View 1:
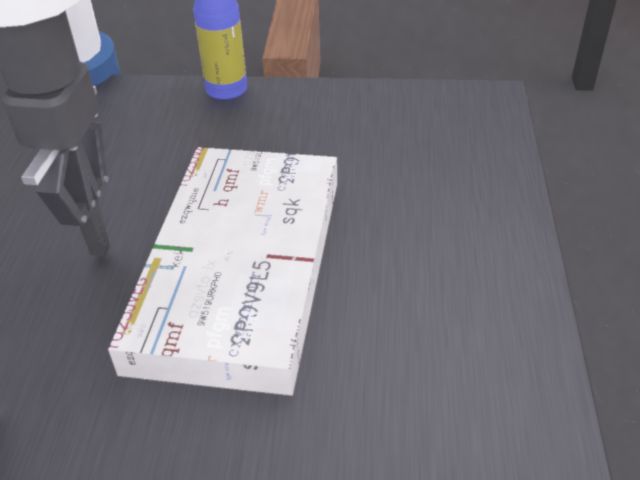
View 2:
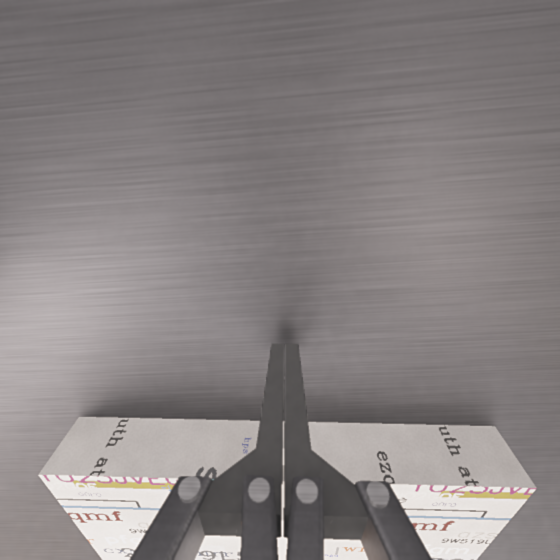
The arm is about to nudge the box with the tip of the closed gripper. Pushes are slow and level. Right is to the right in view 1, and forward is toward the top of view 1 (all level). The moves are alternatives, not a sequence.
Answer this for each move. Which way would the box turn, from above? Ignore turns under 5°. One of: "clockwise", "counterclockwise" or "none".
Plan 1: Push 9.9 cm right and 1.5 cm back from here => none
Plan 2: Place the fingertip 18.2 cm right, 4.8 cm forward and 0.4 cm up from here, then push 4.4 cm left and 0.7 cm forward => counterclockwise
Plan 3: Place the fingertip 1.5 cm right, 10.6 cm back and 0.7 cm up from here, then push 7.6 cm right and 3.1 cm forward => counterclockwise
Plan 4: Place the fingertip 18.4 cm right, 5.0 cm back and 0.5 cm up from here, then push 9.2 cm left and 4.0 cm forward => none
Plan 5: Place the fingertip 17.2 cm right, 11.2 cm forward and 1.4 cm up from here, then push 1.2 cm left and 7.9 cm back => clockwise
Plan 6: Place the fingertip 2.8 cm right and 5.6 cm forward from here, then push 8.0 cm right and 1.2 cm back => clockwise
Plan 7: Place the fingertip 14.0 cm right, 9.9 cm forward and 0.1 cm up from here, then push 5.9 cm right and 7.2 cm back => clockwise
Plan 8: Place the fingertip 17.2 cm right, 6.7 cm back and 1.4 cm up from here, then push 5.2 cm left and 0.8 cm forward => clockwise
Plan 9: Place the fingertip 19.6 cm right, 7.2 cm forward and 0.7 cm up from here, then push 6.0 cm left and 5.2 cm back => counterclockwise
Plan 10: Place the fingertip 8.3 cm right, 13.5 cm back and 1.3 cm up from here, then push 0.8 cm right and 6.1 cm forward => none
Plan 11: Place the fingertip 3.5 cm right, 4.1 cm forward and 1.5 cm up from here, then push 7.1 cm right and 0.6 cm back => clockwise
